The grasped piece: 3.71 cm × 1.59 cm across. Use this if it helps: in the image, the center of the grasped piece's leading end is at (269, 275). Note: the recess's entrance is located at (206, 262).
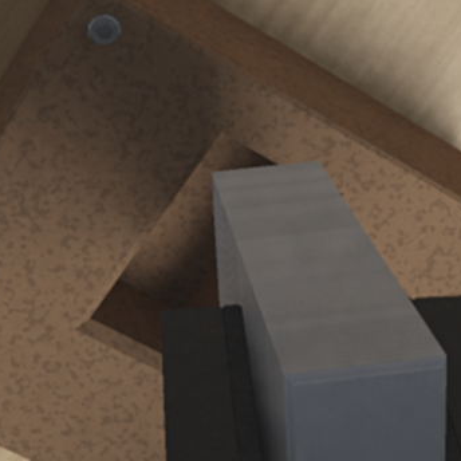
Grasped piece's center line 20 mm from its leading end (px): (306, 367)

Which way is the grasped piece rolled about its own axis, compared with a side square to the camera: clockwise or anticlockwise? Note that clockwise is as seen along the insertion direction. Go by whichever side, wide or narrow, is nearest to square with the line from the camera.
Clockwise

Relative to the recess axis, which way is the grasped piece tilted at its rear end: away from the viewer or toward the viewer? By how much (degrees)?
2 deg toward
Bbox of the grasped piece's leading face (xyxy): [215, 163, 318, 379]
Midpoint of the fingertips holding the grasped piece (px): (311, 352)
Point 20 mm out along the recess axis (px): (224, 343)
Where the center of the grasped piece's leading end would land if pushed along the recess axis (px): (249, 216)

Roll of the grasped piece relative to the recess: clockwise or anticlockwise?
Anticlockwise

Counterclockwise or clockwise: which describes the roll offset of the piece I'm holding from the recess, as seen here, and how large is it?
Counterclockwise, 37°.

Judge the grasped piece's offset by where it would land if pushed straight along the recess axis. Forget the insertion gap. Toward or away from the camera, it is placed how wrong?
Too much toward the camera

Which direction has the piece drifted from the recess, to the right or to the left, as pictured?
It has drifted to the right.
